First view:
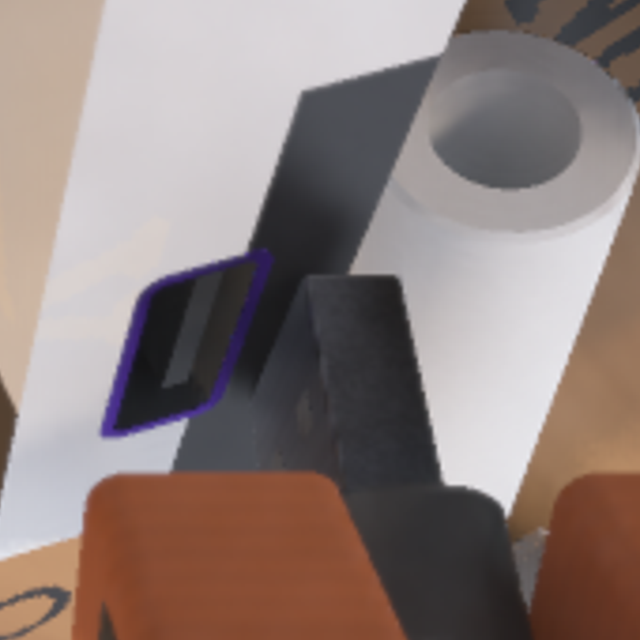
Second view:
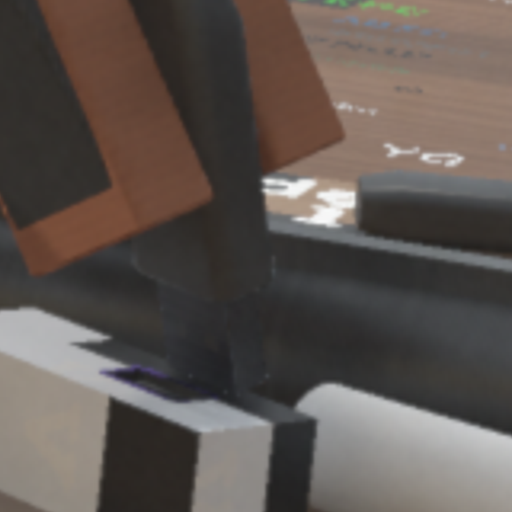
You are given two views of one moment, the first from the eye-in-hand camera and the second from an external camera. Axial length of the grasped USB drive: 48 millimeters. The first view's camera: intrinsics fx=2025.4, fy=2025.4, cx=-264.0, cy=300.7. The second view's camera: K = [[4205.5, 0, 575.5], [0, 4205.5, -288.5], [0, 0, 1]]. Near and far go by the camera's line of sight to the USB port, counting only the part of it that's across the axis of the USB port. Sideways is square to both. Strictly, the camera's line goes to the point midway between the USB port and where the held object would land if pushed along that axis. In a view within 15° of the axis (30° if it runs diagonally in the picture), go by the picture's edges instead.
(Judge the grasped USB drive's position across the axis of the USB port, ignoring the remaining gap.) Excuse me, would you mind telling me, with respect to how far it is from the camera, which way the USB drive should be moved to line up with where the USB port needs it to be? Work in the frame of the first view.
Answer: Nearer the camera
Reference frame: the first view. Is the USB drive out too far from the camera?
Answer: Yes
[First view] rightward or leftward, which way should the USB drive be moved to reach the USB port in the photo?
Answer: leftward
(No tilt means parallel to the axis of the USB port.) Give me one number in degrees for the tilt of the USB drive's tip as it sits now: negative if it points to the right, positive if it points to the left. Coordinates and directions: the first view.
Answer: -16.8°
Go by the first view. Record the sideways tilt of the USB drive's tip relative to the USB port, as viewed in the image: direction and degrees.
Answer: Right, 16.8°
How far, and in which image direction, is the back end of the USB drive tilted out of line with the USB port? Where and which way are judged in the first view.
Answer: 16.8° to the left
